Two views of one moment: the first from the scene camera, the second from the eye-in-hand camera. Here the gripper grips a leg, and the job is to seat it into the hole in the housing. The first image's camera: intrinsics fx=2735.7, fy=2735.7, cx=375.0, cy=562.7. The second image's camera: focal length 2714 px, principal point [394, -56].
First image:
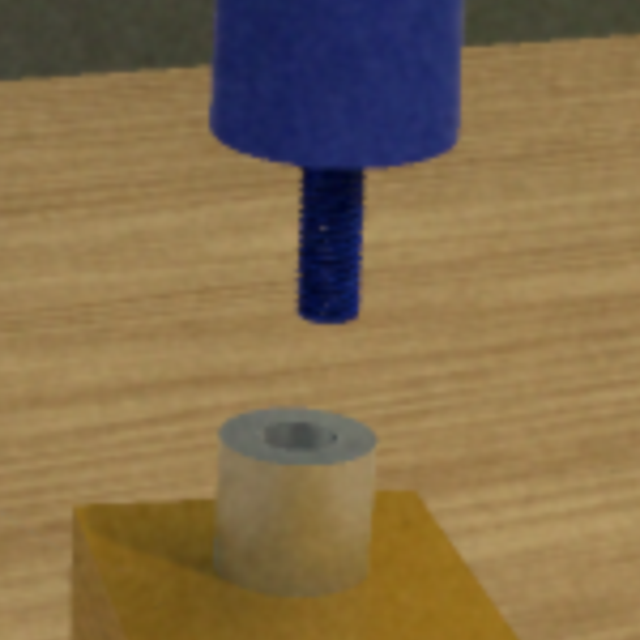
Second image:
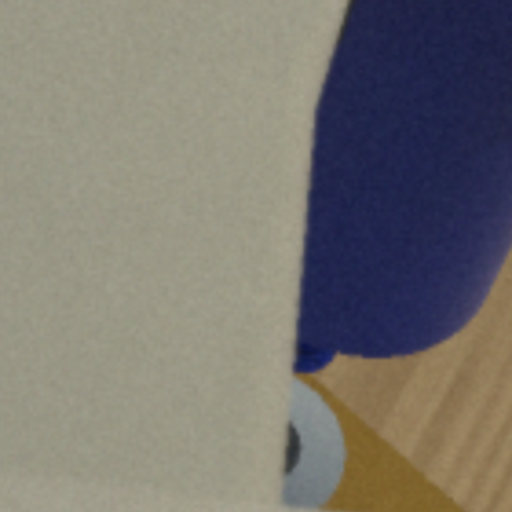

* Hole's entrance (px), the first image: [297, 436]
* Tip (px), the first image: [327, 314]
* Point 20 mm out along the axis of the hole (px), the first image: [308, 228]
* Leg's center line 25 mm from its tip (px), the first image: [337, 46]
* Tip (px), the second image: [299, 342]
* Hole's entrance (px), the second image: [258, 443]
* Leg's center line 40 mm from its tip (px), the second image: [438, 54]
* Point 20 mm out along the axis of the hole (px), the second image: [314, 310]
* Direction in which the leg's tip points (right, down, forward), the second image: [-0.26, 0.60, 0.75]
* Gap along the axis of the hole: 11 mm
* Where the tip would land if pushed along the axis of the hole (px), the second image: [268, 416]
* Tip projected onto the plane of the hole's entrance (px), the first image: [321, 430]
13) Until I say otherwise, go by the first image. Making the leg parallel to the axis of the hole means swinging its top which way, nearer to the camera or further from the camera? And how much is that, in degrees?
Further, 3°
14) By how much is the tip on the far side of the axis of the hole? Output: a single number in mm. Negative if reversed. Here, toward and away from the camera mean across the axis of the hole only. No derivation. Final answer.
2
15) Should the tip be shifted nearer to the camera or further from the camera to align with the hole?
Nearer
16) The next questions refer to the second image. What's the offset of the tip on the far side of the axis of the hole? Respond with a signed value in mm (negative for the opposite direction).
3
